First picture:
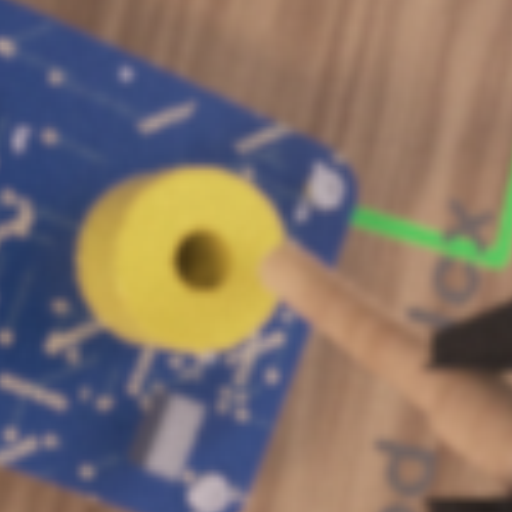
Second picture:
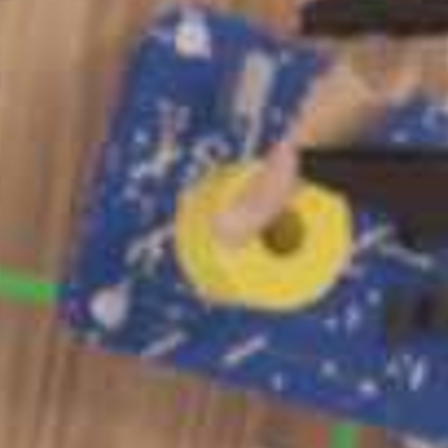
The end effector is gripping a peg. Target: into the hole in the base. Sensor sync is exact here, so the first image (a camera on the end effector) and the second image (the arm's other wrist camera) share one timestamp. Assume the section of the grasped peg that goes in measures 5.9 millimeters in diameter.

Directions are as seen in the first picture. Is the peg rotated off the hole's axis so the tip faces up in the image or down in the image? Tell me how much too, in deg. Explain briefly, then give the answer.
Tip at (282, 268)
30 mm back along its center line: (416, 366)
If it were straight, that would be at (406, 272)
The difference has a component of 93.5 px down in the image
At about 10.23 px/mm, that's 93.5 / 10.23 = 9.1 mm
Its rear end leans asin(9.1 / 30) = 18° that way, so its tip points up in the image
So: up, 18°
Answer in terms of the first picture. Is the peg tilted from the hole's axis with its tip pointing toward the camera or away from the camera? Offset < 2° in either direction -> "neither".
toward
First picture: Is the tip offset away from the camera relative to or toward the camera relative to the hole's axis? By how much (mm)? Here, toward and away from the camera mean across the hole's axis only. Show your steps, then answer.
The first picture: tip at (282, 268), hole at (203, 260)
The second picture: tip at (231, 231), hole at (283, 232)
Let g be the gap along the axis, d the offset away from the first picture's camera, and s the offset downward in the first picture
s ≈ 0.6 mm
In the first picture it looks 9.1 mm out along the axis: 0.36 g + 0.93 d = 9.1
In the second picture it looks -6.9 mm out along the axis: 0.42 g - 0.91 d - 0.03 s = -6.9
Solving: g = 2.6 mm, d = 8.8 mm
So: away, 8.8 mm
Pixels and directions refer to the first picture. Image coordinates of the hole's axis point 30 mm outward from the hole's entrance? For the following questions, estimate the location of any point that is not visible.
(314, 263)
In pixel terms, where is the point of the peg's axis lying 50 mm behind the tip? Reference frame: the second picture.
(370, 79)
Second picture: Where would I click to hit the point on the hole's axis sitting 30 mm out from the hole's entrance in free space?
(389, 230)
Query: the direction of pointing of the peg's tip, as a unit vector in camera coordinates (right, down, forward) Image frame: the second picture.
[-0.21, 0.41, 0.89]
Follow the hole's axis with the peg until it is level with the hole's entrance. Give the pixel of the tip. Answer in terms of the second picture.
(224, 231)
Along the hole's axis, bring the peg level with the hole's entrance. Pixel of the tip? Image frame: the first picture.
(274, 267)
